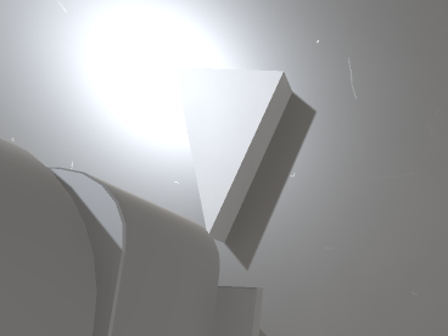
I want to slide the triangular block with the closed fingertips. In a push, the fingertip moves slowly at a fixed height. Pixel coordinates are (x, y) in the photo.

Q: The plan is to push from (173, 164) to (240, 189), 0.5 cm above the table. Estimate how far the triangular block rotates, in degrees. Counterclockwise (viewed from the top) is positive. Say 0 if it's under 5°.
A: 35
